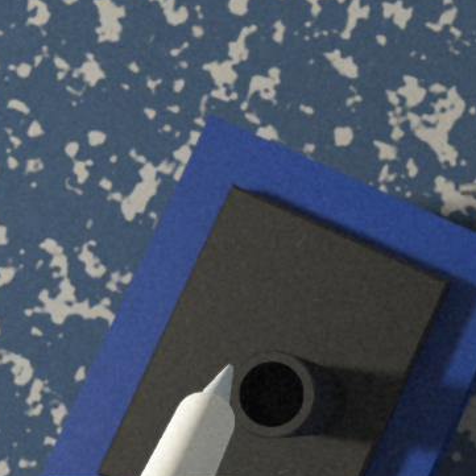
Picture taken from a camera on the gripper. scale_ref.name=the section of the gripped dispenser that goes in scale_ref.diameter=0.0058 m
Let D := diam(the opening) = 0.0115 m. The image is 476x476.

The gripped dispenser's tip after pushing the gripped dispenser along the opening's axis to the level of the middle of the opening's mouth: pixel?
(258, 374)
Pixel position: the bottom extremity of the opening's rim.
(271, 427)
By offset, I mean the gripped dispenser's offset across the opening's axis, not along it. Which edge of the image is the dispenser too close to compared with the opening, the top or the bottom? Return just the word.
top
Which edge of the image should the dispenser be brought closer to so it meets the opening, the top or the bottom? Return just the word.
bottom
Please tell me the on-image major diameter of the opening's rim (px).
66
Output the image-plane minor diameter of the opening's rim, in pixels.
65
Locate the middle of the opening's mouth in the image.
(271, 394)
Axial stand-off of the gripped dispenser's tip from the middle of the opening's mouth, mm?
Hard to tell when looking along the axis: about 18 to 44 mm. A look from the side would help.
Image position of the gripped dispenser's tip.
(229, 368)
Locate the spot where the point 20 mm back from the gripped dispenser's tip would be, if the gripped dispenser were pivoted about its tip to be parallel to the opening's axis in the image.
(204, 362)
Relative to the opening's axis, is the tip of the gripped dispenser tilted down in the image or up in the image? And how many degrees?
19.3° up
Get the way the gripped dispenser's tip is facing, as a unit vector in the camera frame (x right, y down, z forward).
[0.00, -0.26, 0.97]
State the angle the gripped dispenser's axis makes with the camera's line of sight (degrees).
19.0
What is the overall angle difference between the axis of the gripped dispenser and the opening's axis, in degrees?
19.4
